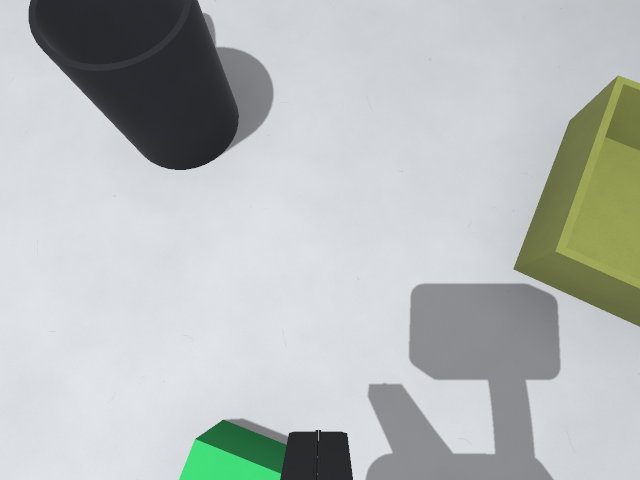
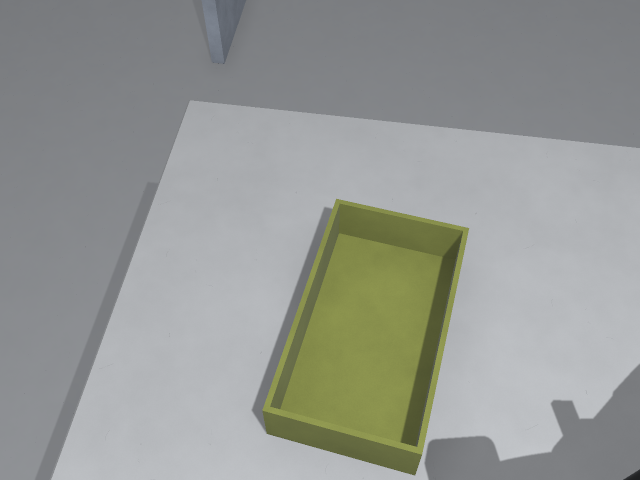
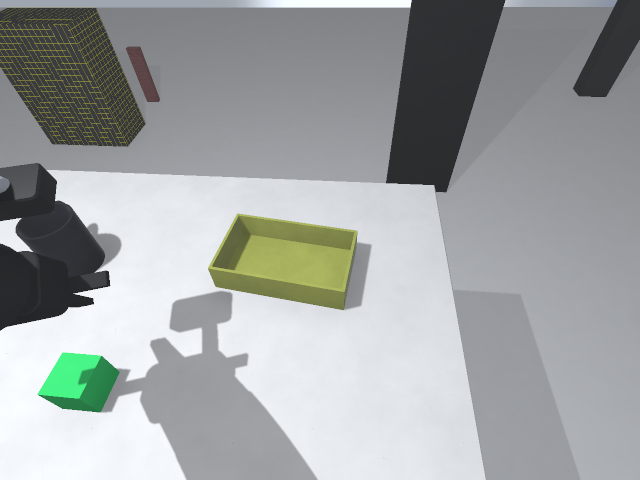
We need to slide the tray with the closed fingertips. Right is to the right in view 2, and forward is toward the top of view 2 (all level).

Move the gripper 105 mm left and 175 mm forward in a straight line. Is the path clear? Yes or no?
Yes
